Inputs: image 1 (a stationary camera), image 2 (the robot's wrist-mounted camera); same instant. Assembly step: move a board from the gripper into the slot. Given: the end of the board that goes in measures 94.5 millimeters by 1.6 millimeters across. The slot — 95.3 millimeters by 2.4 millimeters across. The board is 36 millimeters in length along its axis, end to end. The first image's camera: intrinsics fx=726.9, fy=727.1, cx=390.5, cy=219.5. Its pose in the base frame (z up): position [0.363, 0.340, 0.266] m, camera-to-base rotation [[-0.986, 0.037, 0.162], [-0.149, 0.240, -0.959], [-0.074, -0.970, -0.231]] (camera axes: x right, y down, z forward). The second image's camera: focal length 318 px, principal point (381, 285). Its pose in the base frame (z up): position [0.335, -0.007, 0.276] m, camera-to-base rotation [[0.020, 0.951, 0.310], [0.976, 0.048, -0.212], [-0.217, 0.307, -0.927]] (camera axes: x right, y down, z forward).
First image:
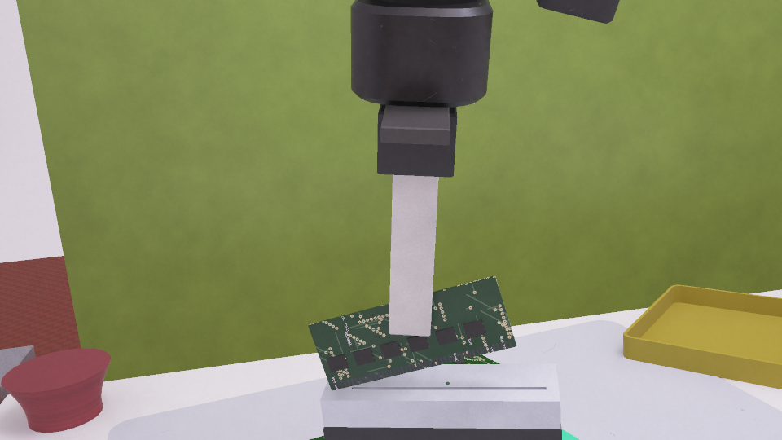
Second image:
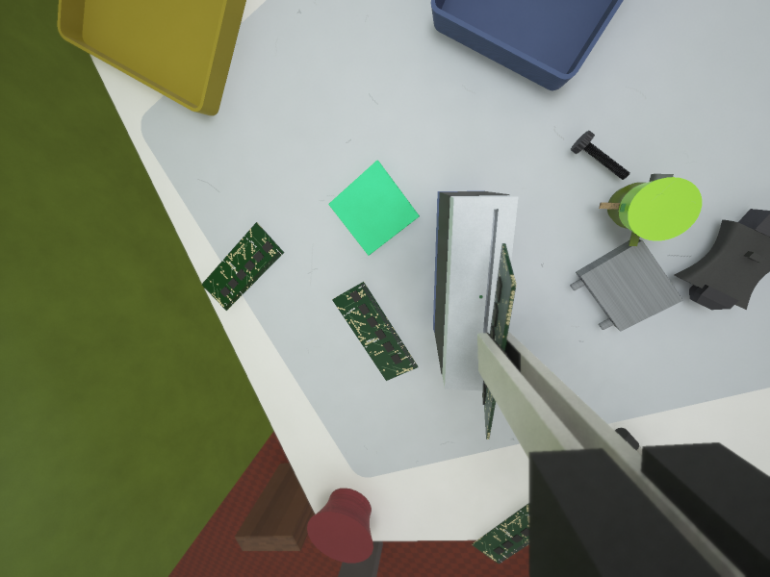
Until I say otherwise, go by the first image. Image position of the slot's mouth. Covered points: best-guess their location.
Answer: (447, 388)

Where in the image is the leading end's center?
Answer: (421, 368)

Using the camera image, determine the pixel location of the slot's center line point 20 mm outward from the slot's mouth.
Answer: (444, 353)

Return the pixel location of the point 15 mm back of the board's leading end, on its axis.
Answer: (412, 340)

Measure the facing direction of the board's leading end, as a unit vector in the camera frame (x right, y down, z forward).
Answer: [0.31, 0.93, 0.18]

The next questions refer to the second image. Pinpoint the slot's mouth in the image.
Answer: (488, 296)

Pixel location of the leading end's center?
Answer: (492, 324)

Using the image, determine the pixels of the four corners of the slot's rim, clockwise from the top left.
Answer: (493, 212), (498, 212), (483, 368), (479, 368)

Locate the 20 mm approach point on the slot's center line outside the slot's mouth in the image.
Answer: (497, 310)

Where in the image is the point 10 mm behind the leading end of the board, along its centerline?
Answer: (493, 336)

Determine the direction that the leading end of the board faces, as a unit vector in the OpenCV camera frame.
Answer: [0.21, -0.53, 0.82]

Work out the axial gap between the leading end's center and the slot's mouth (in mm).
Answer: 12 mm

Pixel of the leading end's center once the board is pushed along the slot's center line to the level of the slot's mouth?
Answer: (487, 315)

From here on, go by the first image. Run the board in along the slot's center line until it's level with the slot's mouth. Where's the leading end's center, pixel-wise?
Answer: (423, 388)

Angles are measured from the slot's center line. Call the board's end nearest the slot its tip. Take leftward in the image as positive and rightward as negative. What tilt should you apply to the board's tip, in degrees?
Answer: 13°

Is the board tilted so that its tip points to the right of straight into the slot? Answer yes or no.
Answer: yes

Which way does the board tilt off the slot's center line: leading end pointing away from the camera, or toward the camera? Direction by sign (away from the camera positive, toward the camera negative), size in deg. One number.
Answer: -10

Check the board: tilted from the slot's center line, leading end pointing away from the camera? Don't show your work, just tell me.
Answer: No

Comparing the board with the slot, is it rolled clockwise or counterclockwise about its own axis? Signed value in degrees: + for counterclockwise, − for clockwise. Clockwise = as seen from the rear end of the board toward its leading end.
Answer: 1

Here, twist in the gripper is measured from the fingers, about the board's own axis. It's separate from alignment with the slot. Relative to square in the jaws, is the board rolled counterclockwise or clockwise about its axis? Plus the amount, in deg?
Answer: Clockwise, 1°

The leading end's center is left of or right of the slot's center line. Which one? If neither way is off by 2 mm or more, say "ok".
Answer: Left

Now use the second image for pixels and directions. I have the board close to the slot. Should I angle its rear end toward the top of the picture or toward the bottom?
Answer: Top

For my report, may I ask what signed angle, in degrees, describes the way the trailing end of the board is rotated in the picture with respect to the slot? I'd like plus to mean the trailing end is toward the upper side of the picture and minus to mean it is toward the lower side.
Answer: -14°

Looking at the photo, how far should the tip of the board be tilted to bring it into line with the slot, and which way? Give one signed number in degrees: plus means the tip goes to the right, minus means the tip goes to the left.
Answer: -8°
